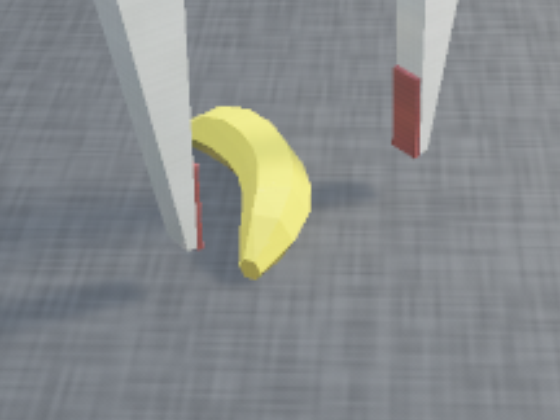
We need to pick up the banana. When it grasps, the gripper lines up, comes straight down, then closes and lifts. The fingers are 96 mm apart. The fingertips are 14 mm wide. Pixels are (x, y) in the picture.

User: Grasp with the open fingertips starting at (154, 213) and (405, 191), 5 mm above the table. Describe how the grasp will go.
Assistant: It's held firmly, and lifts cleanly.
